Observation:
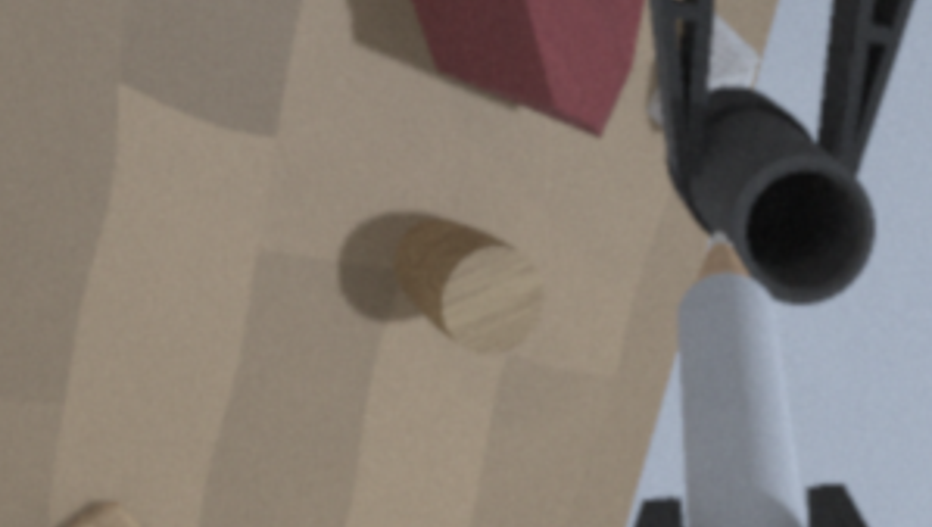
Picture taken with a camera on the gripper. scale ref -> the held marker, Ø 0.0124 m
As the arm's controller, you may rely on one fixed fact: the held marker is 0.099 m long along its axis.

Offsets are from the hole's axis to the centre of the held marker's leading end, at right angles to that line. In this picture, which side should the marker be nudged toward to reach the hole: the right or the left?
It should be nudged toward the right.
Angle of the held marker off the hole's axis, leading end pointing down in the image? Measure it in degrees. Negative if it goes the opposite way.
-15
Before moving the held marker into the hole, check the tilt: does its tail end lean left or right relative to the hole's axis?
Left
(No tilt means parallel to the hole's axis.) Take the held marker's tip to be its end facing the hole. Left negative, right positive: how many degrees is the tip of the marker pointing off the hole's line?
6°
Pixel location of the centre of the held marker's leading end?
[718, 235]
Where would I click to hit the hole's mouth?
[803, 232]
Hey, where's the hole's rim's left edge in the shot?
[746, 234]
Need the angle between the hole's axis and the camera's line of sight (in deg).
16
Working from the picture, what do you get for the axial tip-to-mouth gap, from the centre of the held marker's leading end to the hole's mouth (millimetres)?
1.3
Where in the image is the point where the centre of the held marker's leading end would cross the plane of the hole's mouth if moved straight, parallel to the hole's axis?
[717, 234]
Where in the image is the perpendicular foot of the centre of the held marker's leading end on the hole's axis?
[805, 233]
